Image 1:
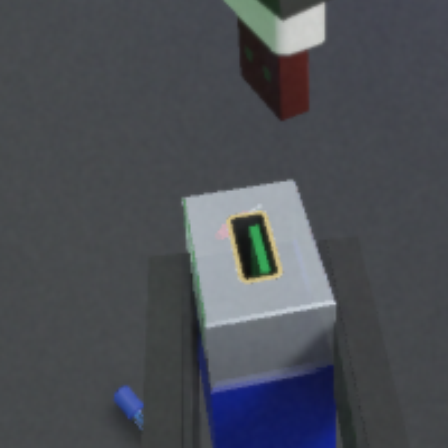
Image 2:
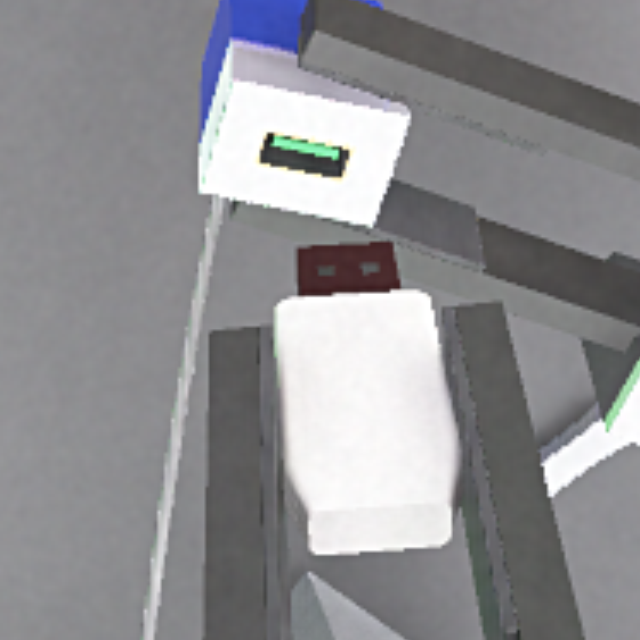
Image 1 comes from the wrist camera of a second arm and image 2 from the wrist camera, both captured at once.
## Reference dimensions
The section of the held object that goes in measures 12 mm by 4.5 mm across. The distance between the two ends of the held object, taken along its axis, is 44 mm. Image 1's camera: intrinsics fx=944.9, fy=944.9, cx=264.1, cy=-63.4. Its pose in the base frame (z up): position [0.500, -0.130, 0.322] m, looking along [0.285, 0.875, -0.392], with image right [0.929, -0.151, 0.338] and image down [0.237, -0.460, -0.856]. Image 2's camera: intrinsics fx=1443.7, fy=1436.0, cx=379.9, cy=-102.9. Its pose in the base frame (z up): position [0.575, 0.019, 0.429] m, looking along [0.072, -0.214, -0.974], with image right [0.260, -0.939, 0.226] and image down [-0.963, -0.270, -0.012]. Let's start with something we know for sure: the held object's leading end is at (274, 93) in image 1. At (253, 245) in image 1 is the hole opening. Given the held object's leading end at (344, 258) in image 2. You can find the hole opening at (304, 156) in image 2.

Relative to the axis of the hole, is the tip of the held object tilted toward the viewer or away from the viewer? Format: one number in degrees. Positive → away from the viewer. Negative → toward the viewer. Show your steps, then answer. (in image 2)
If it were straight, the held object would be seen about 35° from end-on
It's seen about 35° from end-on
Its rear end leans 35 - 35 = 0°
Answer: 0

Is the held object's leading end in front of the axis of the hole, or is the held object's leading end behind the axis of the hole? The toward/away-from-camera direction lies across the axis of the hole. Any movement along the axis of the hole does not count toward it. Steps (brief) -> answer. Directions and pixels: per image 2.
Image 2: tip at (344, 258), hole at (304, 156)
Image 1: tip at (274, 93), hole at (253, 245)
Let g be the gap along the axis, d the offset away from image 2's camera, and s the offset to the right in image 2
s ≈ 3.5 mm
In image 2 it looks 13.0 mm out along the axis: 0.51 g + 0.86 d - 0.01 s = 13.0
In image 1 it looks 19.6 mm out along the axis: 0.7 g - 0.36 d - 0.62 s = 19.6
Solving: g = 29.8 mm, d = -2.5 mm
Answer: in front

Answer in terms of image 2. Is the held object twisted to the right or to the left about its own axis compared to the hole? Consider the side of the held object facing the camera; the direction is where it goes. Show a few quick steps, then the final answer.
Across its tip, its midline runs from (295, 261) to (392, 255)
Matched to the hole, that would run from (297, 249) to (390, 267)
So it's rolled about 17° to the left
Answer: left
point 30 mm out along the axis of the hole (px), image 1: (244, 86)
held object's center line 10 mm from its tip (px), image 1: (271, 32)
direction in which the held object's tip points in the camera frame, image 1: [0.04, 0.89, 0.46]
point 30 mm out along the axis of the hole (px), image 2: (318, 280)
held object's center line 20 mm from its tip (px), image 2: (358, 362)
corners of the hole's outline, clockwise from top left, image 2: (266, 131), (352, 149), (342, 180), (256, 162)
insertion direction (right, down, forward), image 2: [-0.11, -0.35, 0.93]
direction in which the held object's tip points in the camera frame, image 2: [-0.10, -0.35, 0.93]
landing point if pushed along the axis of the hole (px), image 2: (327, 137)
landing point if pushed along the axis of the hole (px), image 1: (280, 252)

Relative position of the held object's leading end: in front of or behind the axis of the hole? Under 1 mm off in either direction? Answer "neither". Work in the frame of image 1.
in front

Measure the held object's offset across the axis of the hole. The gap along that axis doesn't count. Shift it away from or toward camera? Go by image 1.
Away
